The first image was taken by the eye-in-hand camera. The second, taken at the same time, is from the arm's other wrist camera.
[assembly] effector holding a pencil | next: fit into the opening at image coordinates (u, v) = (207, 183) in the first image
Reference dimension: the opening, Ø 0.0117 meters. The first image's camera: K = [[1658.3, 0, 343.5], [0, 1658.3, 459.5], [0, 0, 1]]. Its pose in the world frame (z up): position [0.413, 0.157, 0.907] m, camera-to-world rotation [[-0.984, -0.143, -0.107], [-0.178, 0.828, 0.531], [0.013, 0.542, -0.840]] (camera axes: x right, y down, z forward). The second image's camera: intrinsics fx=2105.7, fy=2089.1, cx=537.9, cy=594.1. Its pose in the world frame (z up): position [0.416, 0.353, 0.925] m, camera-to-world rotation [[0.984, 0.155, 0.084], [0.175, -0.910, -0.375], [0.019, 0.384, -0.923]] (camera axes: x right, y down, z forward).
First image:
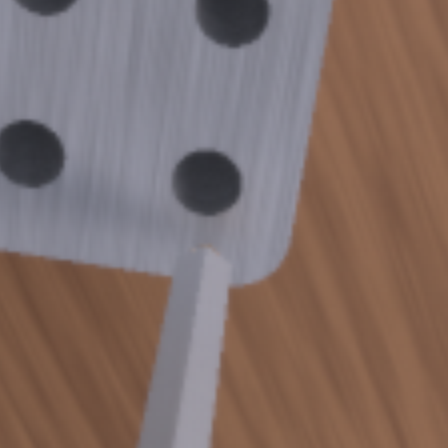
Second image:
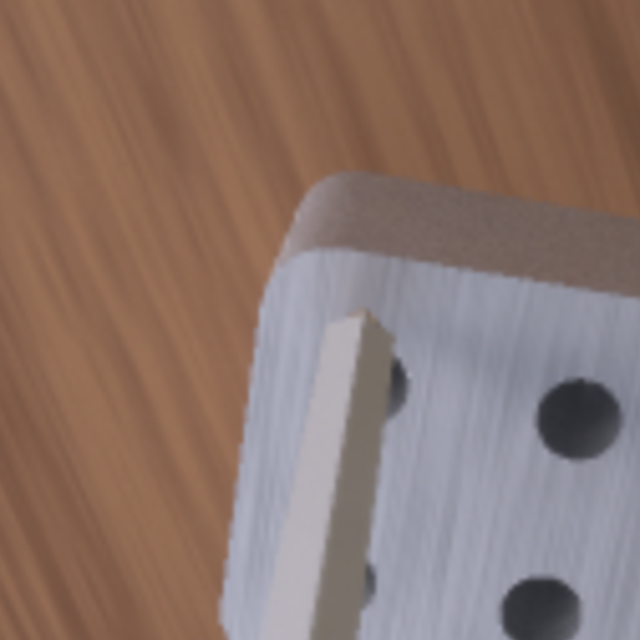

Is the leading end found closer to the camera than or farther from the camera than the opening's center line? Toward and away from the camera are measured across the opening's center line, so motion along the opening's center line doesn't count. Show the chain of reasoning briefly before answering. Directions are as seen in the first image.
The first image: leading end at [207, 245], opening at [207, 183]
The second image: leading end at [364, 312], opening at [365, 385]
Let g be the gap along the axis, d the offset away from the first image's camera, and s the offset to the right in the first image
s ≈ 1.4 mm
In the first image it looks 10.2 mm out along the axis: 0.4 g + 0.92 d - 0.01 s = 10.2
In the second image it looks -9.4 mm out along the axis: 0.3 g - 0.95 d + 0.05 s = -9.4
Solving: g = 1.5 mm, d = 10.4 mm
Final answer: farther
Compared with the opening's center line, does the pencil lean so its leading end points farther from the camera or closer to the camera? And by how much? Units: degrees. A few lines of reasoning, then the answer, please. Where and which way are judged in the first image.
If it were straight, the pencil would be seen about 26° from end-on
It's seen about 21° from end-on
Its rear end leans 26 - 21 = 5° closer to the camera, so its leading end points farther from the camera
Final answer: farther, 5 deg
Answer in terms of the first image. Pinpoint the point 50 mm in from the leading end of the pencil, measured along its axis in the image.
[186, 369]
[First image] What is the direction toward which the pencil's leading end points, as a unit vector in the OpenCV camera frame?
[-0.02, -0.46, 0.89]
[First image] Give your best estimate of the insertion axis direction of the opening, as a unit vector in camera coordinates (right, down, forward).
[-0.01, -0.54, 0.84]
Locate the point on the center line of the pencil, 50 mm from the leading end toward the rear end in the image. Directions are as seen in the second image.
[338, 466]
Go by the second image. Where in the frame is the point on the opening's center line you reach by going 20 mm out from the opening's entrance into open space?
[356, 431]
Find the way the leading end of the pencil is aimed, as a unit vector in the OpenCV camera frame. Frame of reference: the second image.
[-0.02, -0.46, 0.89]
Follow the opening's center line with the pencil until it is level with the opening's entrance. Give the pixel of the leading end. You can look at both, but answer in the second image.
[365, 309]
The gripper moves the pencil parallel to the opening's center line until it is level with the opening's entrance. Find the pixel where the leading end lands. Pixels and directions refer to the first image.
[207, 241]
